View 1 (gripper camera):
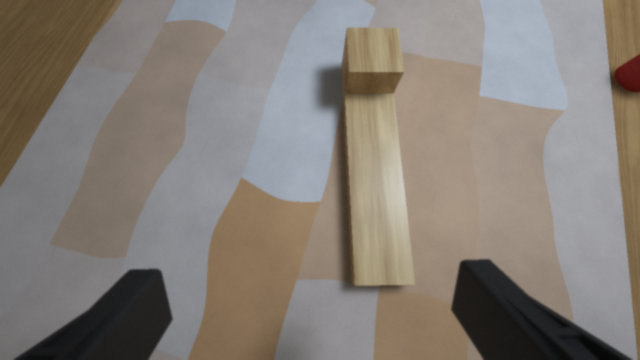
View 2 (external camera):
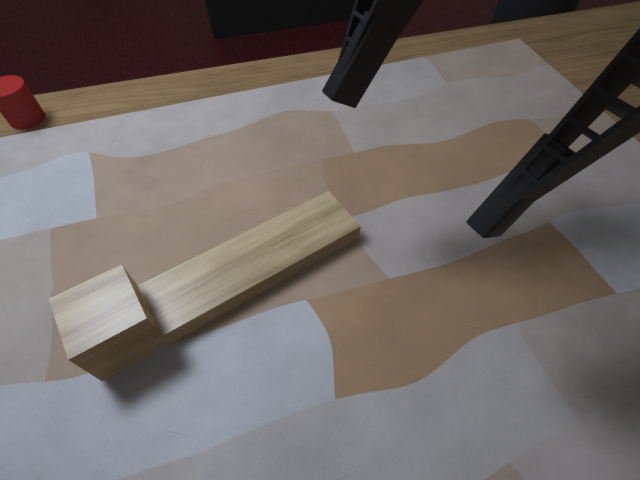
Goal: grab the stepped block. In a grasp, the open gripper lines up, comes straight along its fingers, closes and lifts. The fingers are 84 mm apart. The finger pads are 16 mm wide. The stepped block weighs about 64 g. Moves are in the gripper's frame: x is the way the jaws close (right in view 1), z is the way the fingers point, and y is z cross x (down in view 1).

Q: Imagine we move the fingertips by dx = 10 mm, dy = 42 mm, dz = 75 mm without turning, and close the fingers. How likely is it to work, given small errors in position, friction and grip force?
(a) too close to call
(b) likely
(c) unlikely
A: c

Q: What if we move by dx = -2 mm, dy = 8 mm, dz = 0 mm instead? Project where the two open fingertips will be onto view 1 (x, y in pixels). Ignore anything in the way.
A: (165, 316) and (442, 307)

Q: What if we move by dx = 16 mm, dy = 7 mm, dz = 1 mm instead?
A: (226, 310) and (499, 300)
